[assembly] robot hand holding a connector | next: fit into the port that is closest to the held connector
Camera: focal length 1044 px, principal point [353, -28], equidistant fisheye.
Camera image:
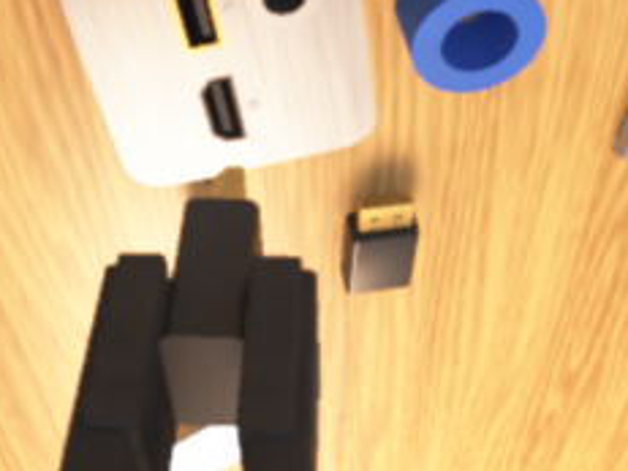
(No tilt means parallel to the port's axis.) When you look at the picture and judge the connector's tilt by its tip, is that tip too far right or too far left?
The tip is too far right.

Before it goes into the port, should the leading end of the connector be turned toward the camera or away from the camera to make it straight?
toward

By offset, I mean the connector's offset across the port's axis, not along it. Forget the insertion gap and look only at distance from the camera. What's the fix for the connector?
Move it away from the camera.

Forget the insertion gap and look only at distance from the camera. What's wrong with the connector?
Too close to the camera.

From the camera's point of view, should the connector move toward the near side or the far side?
Toward the far side.

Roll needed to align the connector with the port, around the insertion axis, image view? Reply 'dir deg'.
ccw 7

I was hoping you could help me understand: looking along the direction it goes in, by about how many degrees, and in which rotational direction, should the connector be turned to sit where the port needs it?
7° counterclockwise
